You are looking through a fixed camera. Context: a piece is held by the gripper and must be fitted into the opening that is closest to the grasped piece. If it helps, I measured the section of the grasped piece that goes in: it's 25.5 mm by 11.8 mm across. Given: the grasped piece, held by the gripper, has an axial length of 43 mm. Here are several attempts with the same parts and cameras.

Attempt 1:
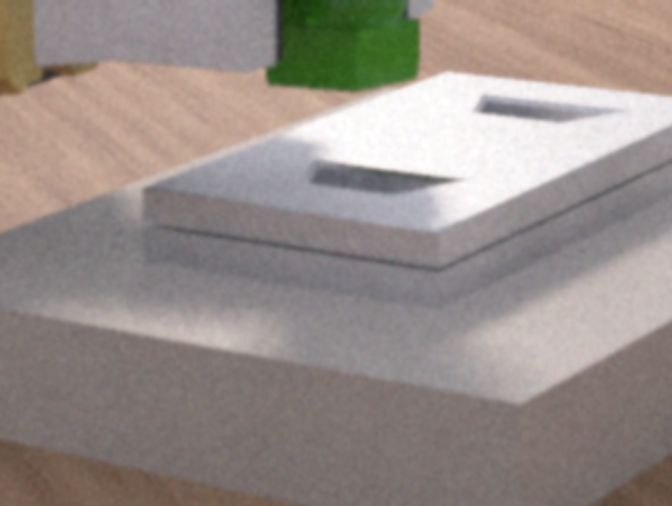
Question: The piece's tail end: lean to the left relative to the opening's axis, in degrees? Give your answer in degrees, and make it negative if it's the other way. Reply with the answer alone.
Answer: 0
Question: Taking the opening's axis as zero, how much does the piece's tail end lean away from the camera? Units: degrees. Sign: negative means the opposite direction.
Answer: 0
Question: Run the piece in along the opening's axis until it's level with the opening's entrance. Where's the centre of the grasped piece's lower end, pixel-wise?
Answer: [327, 172]

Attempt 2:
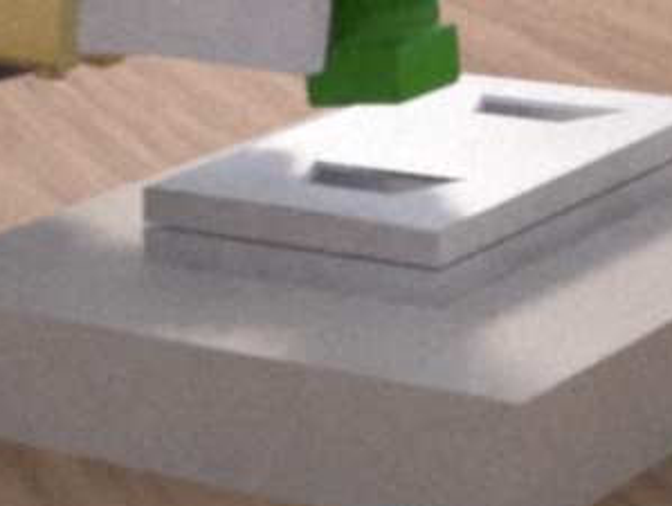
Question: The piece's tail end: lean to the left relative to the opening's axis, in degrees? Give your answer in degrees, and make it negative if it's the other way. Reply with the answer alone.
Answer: 6
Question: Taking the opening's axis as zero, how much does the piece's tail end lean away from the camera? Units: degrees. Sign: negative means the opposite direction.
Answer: -2
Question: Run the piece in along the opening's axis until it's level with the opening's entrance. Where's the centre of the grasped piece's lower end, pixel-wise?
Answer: [368, 178]

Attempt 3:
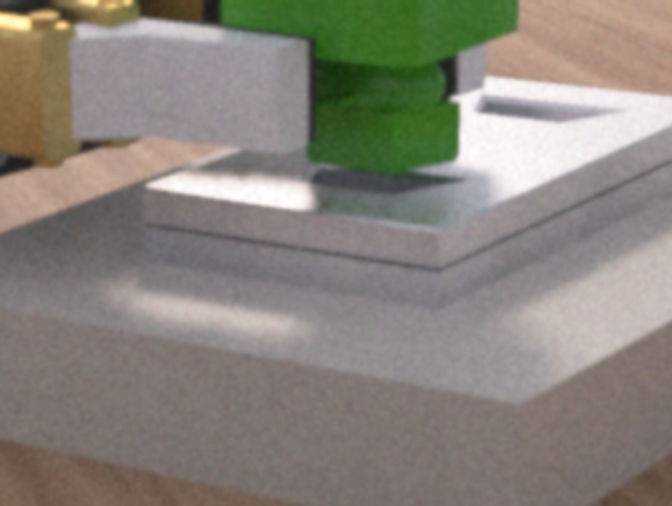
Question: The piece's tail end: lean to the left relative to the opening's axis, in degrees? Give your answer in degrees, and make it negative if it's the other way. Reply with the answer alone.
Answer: 0
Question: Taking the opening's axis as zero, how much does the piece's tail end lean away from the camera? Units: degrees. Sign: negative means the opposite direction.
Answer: 0
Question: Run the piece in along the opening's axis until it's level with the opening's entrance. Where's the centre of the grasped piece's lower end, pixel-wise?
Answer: [368, 178]

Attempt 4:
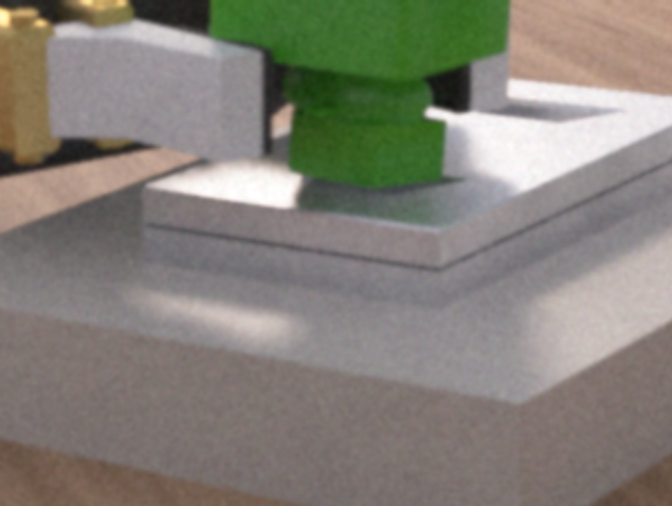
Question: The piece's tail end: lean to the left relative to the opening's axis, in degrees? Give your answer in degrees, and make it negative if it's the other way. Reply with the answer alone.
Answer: -3
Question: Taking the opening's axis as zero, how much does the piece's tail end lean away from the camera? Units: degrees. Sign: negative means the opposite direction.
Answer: 1
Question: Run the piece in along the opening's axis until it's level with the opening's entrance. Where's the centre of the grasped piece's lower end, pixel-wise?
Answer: [350, 186]

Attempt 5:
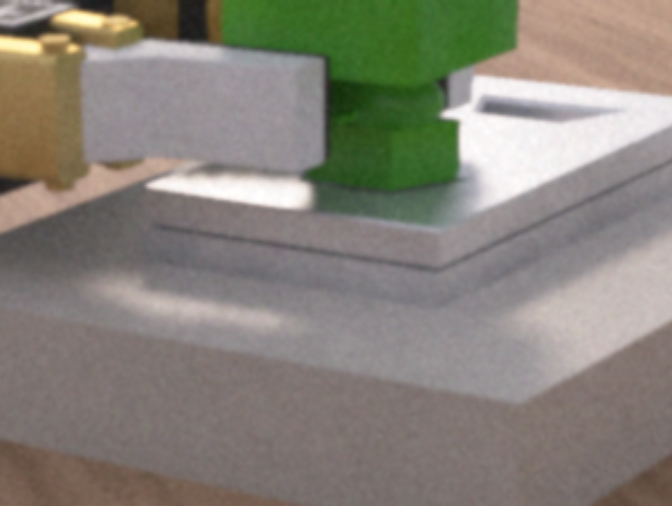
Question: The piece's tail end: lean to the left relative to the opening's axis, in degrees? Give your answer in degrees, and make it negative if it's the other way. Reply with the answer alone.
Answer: 0
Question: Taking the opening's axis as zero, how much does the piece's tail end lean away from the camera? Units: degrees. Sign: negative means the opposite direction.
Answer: 0
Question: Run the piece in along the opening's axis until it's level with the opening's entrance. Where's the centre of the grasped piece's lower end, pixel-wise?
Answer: [368, 178]

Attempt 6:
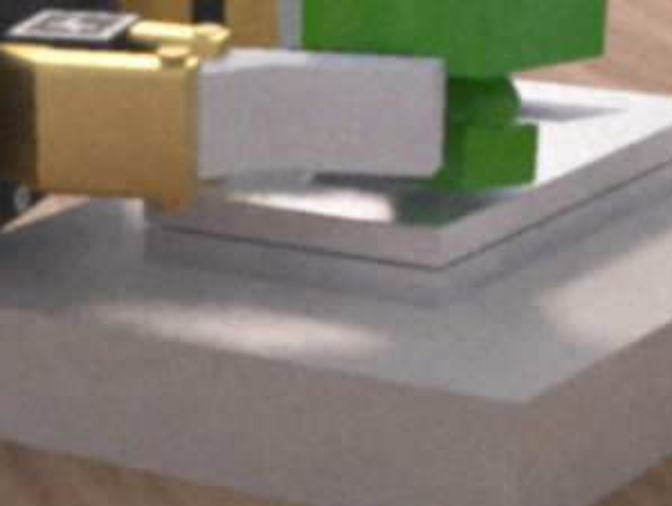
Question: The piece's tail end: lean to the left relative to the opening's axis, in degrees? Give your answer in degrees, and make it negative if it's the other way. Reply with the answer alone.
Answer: -2
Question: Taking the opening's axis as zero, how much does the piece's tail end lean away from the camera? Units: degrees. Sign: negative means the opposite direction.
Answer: 3
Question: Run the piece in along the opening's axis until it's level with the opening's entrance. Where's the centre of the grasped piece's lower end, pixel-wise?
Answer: [444, 188]

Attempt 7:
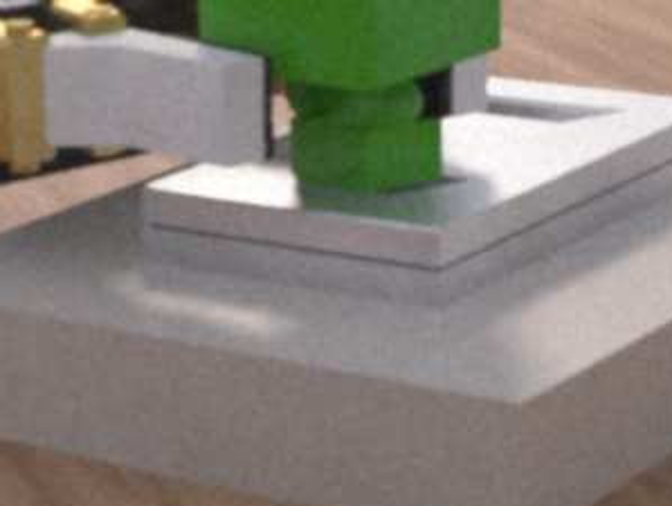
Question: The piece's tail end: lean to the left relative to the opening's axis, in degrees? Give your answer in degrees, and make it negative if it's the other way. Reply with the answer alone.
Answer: 2
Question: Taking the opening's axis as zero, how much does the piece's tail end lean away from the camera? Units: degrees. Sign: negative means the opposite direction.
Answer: -1
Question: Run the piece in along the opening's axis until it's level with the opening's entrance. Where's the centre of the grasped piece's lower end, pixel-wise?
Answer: [354, 180]

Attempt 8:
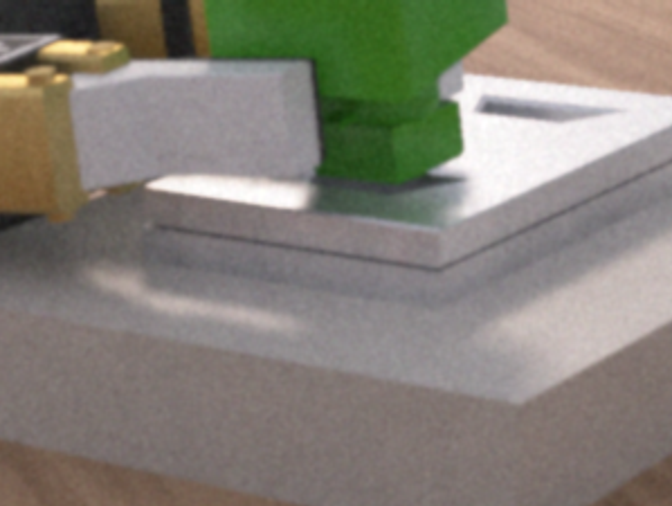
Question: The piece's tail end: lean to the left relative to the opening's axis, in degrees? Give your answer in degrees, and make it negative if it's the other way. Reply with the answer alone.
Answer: 7
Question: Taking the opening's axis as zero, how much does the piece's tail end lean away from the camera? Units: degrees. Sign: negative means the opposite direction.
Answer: -10
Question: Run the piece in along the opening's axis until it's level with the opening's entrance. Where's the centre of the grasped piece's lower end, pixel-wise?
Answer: [375, 174]
